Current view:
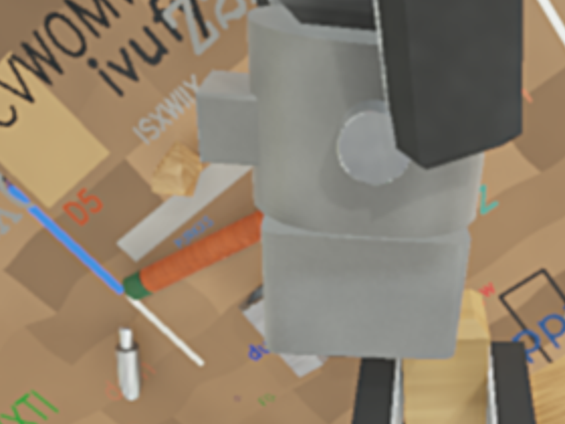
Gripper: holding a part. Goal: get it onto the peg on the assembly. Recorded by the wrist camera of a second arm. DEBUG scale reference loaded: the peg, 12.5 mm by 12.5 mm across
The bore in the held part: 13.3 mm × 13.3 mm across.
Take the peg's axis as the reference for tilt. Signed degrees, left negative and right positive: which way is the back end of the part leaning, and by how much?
+7°
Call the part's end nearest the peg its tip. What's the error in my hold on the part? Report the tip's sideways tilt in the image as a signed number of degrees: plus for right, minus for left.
-7°
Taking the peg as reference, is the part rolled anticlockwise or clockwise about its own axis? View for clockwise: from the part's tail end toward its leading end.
anticlockwise
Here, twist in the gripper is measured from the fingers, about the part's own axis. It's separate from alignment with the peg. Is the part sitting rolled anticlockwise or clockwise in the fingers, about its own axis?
clockwise
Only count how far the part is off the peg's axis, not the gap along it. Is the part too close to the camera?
Yes.
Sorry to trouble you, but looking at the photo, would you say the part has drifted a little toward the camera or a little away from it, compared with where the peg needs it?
toward
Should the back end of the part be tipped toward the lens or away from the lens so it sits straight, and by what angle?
Toward the lens, 2°
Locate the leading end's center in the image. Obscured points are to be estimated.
[361, 310]
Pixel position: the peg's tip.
[443, 304]
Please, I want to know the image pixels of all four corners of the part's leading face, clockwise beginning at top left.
[280, 267], [438, 275], [456, 361], [263, 355]
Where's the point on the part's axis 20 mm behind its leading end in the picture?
[368, 164]
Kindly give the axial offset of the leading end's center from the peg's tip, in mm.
4.2
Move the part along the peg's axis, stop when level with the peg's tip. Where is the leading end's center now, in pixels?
[363, 336]
